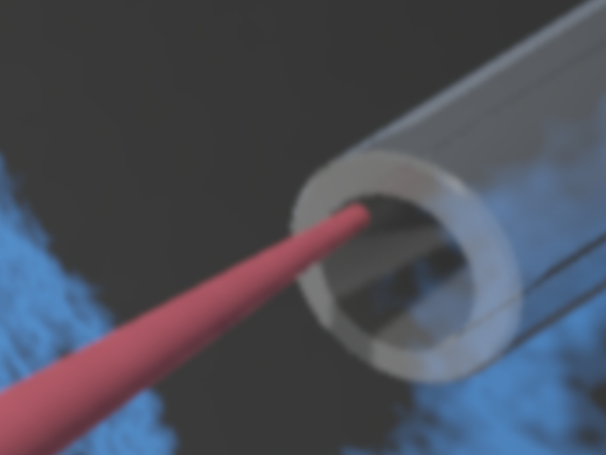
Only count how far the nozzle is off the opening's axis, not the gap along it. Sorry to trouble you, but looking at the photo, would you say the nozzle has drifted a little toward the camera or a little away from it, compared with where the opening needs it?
toward

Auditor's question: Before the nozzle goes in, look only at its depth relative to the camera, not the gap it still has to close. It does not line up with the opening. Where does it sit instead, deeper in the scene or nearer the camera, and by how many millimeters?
Nearer the camera, 0.8 mm

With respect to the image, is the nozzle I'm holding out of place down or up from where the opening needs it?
up

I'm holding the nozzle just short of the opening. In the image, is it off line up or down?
up

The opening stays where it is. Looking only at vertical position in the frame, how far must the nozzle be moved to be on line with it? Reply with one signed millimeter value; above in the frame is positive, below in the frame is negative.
-4.8 mm
